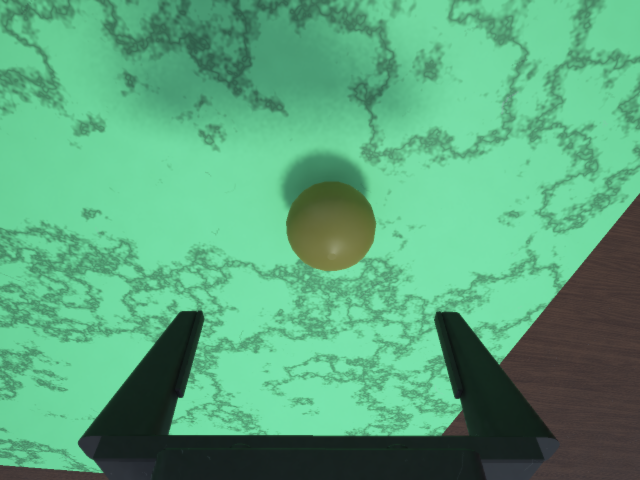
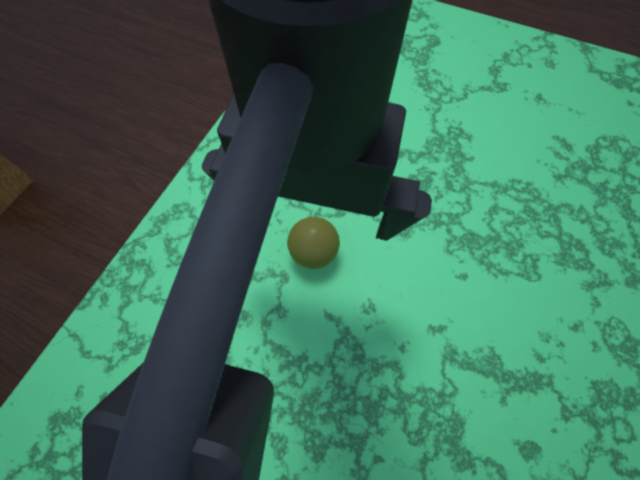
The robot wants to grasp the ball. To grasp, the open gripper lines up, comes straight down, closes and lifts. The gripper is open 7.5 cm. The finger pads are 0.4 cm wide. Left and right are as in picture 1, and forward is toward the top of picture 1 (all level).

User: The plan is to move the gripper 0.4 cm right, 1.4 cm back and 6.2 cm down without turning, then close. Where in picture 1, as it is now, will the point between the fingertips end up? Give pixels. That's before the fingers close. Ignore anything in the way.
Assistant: (329, 230)

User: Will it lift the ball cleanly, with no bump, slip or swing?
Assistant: Yes.

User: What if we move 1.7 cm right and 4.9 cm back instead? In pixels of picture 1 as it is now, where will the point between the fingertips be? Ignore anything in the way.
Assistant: (361, 394)

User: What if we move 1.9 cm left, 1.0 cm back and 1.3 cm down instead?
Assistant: (266, 305)
